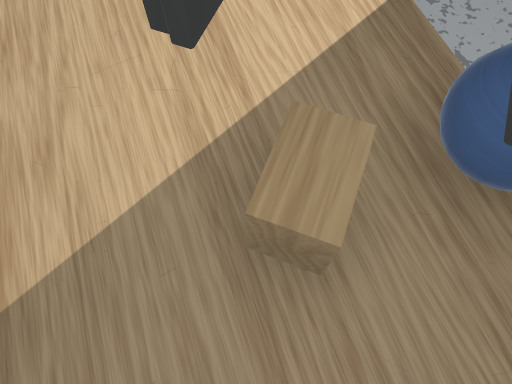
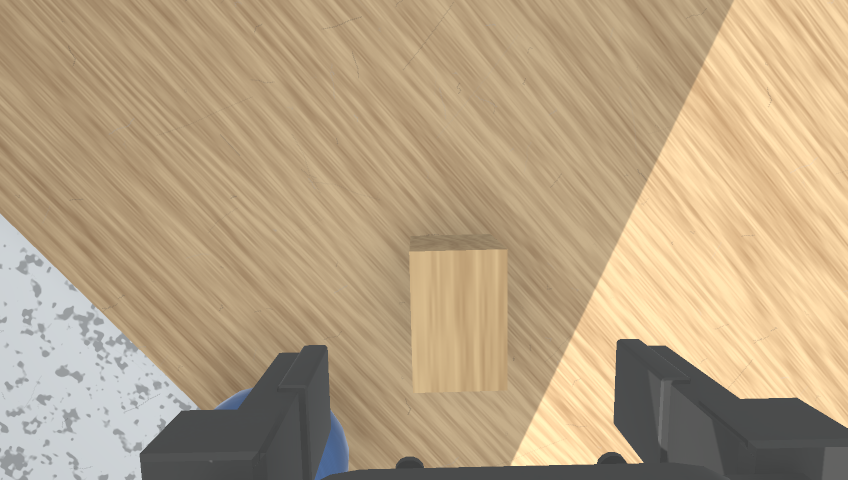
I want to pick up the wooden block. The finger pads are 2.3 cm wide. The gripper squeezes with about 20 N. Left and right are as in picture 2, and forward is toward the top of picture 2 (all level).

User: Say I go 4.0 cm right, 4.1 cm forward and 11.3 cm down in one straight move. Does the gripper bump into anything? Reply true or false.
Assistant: true
